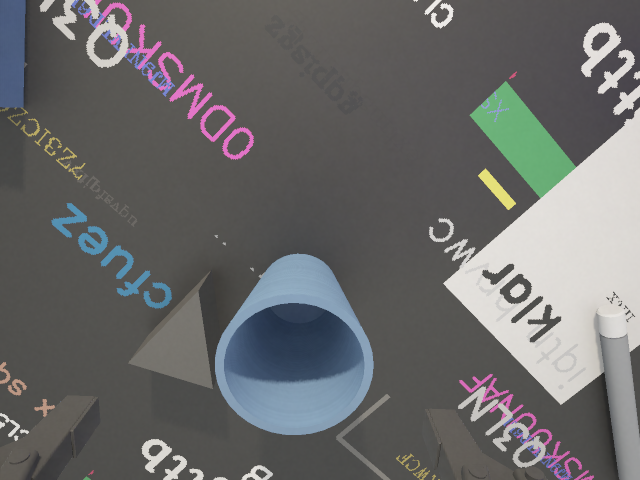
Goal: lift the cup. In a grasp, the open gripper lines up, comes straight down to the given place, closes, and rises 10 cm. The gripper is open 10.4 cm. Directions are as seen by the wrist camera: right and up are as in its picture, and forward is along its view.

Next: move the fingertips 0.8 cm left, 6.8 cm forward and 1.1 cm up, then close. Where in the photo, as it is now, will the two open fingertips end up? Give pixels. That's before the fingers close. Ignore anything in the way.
(153, 331) and (374, 340)

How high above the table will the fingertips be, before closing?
4.2 cm

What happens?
It's held firmly, and lifts cleanly.

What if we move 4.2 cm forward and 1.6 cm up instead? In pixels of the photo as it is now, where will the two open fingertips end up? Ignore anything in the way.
(149, 332) and (400, 343)

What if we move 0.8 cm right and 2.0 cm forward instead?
(149, 388) and (432, 399)

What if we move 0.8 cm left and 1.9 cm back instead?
(36, 435) and (409, 447)
